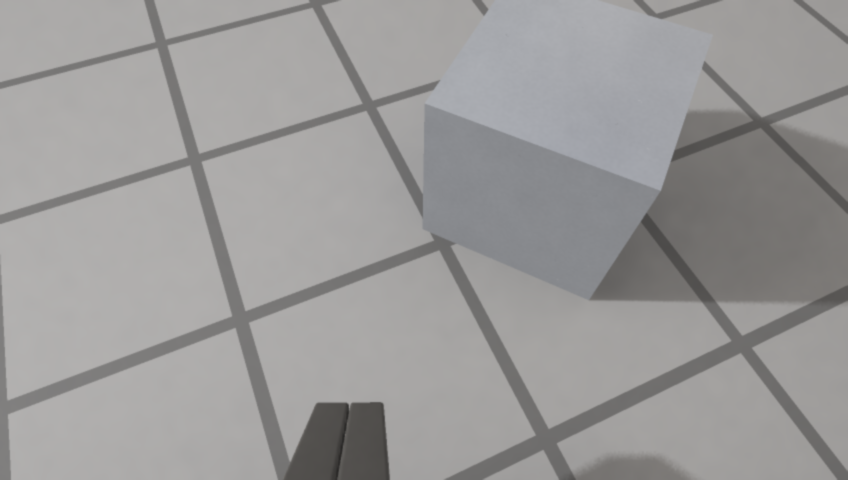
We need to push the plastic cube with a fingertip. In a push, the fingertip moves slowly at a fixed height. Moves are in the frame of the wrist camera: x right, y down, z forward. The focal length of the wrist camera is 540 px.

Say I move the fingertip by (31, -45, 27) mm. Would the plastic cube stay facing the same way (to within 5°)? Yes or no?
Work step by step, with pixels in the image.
The push goes from (351, 445) to (523, 174).
In the image, it goes mostly up.
The center of mass is at (551, 142). Projected to the push's height, it's at (557, 125).
The push's line passes through the center of mass.
Pushing up, through the center of mass, slides it with almost no turn.
Answer: Yes
